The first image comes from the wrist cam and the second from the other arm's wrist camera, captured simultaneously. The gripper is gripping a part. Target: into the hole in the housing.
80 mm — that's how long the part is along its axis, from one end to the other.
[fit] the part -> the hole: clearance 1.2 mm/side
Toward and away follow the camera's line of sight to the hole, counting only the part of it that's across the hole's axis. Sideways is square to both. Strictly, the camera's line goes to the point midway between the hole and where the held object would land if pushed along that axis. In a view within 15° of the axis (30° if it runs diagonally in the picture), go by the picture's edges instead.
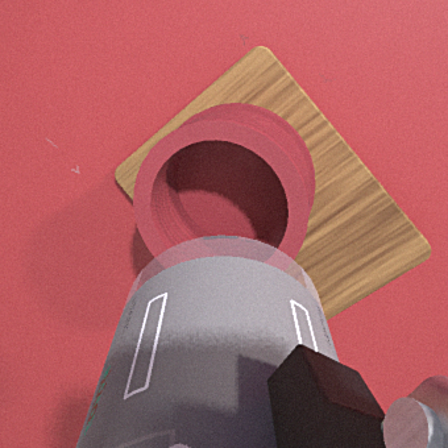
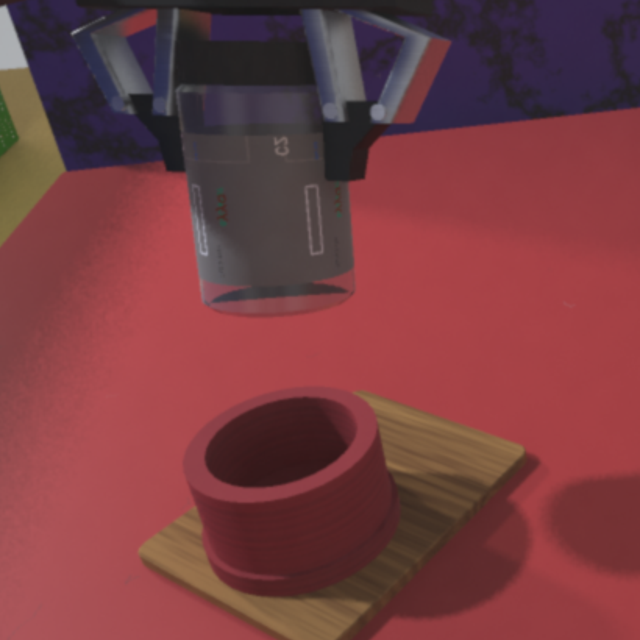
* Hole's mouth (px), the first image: [217, 209]
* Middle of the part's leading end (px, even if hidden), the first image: [223, 316]
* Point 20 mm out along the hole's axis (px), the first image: [202, 232]
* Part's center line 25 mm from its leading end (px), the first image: [222, 409]
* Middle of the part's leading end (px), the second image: [281, 298]
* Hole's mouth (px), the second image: [282, 439]
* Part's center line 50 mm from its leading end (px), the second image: [266, 143]
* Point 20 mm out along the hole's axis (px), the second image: [268, 390]
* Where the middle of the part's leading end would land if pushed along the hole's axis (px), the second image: [310, 412]
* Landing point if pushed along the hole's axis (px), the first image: [251, 239]
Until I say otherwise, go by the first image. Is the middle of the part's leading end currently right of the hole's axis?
Yes
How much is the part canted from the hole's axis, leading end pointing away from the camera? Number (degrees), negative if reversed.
-2
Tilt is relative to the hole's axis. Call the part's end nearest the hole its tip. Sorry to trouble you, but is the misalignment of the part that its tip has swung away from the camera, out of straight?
No
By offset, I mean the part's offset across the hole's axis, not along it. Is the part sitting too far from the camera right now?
Yes
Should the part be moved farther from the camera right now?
No
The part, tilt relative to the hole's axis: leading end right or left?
Left
